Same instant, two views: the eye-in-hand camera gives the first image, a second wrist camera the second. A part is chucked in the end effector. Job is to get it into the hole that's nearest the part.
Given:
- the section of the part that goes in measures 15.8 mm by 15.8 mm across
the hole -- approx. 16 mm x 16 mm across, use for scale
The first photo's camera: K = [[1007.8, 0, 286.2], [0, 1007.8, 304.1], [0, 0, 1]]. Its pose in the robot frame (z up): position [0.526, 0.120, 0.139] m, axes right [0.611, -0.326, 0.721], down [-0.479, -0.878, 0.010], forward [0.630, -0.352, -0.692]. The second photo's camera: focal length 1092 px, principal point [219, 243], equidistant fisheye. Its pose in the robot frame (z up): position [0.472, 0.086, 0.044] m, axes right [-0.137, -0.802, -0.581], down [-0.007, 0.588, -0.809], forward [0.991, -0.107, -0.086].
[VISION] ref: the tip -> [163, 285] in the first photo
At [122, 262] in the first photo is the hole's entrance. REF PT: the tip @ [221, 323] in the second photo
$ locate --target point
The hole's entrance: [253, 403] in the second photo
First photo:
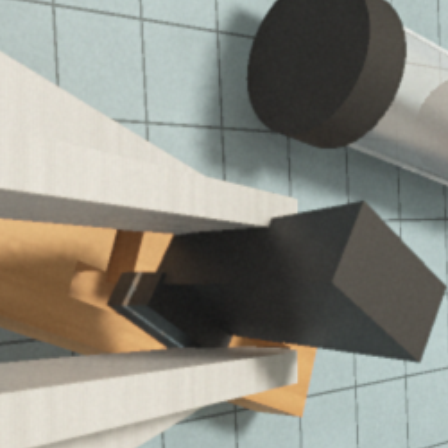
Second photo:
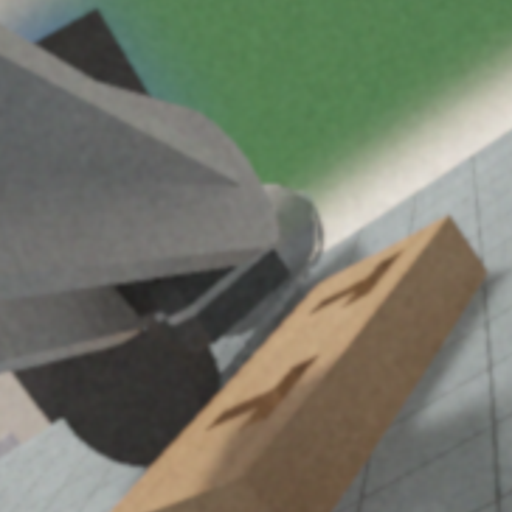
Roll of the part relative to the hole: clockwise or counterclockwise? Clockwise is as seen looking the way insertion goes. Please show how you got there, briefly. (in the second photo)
Across its tip, its midline runs from [184, 356] to [256, 292]
Matched to the hole, that would run from [192, 352] to [248, 296]
So it's rolled about 13° clockwise
Final answer: Clockwise
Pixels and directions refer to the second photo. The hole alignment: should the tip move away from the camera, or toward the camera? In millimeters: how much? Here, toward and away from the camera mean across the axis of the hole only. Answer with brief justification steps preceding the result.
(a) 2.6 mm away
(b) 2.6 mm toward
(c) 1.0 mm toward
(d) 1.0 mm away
The second photo: tip at [221, 323], hole at [253, 403]
The first photo: tip at [163, 285], hole at [122, 262]
Let g be the gap along the axis, d the offset away from the second photo's camera, and s the offset to the right in the second photo
s ≈ 2.8 mm
In the second photo it looks 10.7 mm out along the axis: 0.98 g + 0.22 d = 10.7
In the first photo it looks 5.8 mm out along the axis: 0.6 g + 0.74 d + 0.3 s = 5.8
Solving: g = 11.5 mm, d = -2.6 mm
Final answer: a
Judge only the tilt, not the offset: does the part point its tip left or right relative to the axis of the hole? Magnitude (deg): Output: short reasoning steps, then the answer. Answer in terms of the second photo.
Tip at [221, 323]
10 mm back along its center line: [176, 261]
If it were straight, that would be at [176, 261]
The difference has a component of 0.0 px right
At about 7.82 px/mm, that's 0.0 / 7.82 = 0.0 mm
Its tail end leans asin(0.0 / 10) = 0° that way
Final answer: 0°
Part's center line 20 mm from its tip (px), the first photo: [258, 285]
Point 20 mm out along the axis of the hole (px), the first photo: [207, 259]
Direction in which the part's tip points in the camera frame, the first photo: [-0.72, -0.01, 0.69]
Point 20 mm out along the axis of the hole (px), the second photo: [164, 282]
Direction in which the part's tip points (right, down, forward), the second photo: [0.58, 0.81, 0.09]
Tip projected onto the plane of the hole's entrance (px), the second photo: [273, 394]
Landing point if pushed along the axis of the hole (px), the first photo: [116, 286]
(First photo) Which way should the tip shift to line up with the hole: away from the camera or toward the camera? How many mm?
1.3 mm away
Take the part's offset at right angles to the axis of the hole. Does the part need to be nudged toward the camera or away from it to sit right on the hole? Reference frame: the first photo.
Away from it
